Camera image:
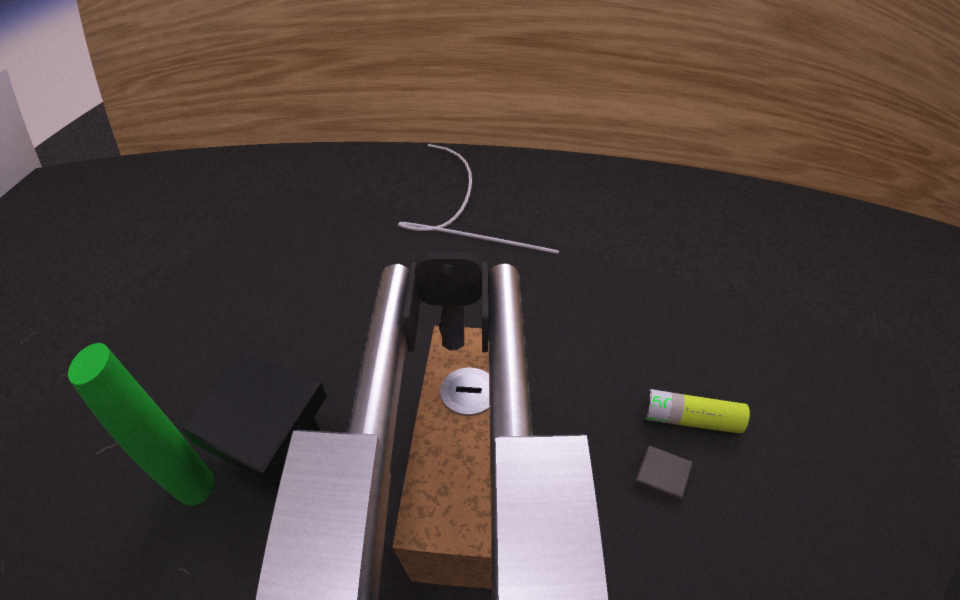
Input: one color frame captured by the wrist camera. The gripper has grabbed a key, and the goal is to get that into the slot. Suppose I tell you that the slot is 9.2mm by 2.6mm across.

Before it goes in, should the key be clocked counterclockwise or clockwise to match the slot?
clockwise
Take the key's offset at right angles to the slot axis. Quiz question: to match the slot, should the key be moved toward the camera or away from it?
Toward it
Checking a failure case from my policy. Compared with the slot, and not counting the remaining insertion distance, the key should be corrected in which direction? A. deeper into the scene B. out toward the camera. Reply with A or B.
B
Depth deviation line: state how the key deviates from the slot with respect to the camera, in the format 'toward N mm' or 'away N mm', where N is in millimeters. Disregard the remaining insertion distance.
away 14 mm
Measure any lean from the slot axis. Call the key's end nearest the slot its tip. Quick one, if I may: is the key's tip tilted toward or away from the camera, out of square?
Away
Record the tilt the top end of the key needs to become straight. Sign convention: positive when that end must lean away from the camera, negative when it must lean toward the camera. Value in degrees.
5°
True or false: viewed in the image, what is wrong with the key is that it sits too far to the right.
False
